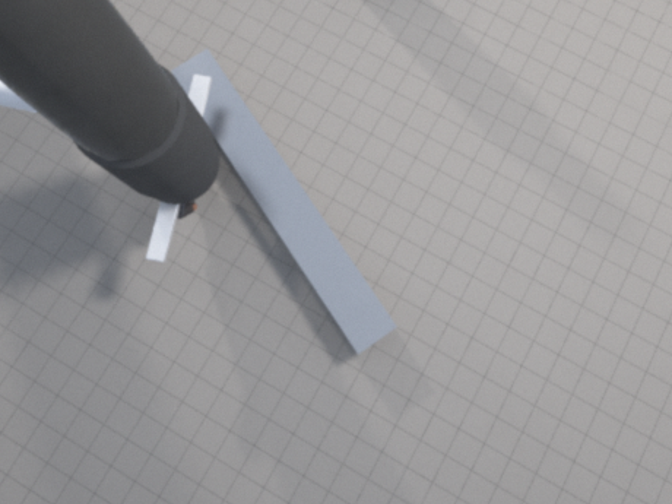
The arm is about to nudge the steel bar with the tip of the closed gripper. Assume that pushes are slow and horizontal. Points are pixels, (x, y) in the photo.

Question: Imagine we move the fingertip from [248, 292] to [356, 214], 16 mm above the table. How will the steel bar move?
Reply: It slides, and turns counterclockwise by about 30° (seen from above).
